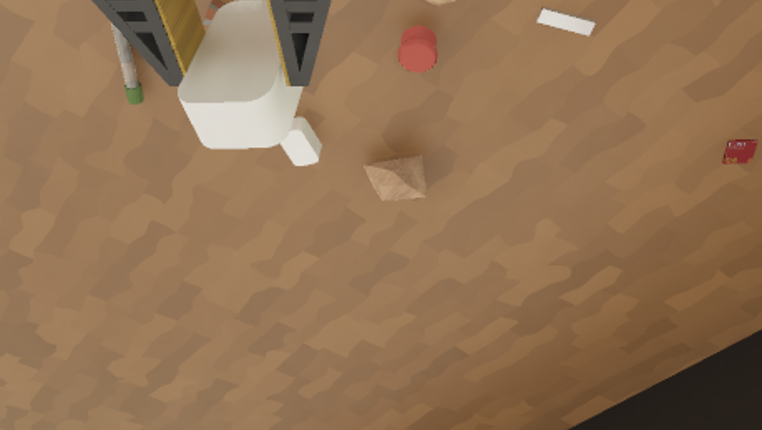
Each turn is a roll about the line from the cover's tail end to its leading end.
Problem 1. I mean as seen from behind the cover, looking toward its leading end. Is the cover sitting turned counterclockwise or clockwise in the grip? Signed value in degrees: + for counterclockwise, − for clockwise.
-2.0

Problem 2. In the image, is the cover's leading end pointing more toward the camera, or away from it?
Away

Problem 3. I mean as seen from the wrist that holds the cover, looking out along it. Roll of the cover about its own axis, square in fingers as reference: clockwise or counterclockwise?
Clockwise
